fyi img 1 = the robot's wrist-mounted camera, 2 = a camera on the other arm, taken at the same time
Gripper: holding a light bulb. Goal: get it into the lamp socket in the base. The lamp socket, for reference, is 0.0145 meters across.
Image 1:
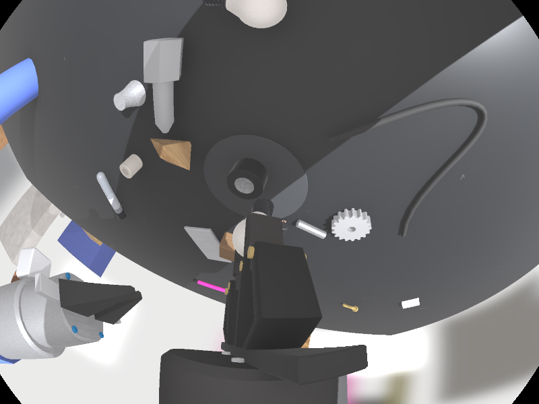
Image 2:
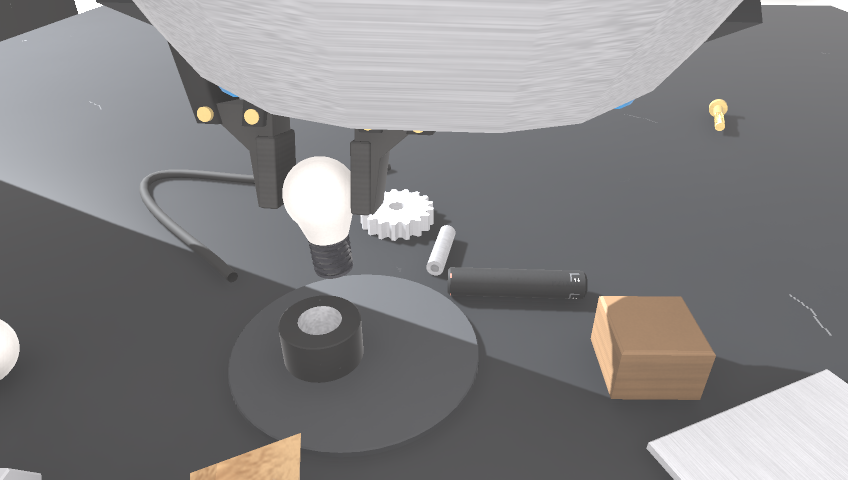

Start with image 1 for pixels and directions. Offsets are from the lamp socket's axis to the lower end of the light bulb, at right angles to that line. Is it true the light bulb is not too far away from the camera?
No
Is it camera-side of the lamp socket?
No.
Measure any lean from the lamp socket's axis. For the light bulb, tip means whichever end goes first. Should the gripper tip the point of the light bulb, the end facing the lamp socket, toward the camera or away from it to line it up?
Toward the camera
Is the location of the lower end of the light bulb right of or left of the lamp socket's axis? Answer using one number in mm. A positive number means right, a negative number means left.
+18
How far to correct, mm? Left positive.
18 mm
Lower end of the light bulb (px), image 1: (264, 204)
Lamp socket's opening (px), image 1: (244, 185)
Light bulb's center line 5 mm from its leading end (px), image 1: (262, 209)
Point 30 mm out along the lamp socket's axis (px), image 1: (229, 217)
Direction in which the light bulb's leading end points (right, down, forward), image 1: [0.21, -0.66, 0.73]
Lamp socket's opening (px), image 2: (319, 320)
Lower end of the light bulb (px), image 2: (334, 268)
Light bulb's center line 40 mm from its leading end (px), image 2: (315, 163)
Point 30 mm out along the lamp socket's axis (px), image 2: (309, 244)
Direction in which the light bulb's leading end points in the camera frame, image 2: [0.07, 0.85, 0.52]
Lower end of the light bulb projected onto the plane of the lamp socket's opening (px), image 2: (336, 287)
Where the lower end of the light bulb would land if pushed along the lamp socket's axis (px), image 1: (267, 196)
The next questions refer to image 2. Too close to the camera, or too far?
Too far.
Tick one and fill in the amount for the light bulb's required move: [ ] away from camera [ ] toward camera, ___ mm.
Toward camera, 16 mm
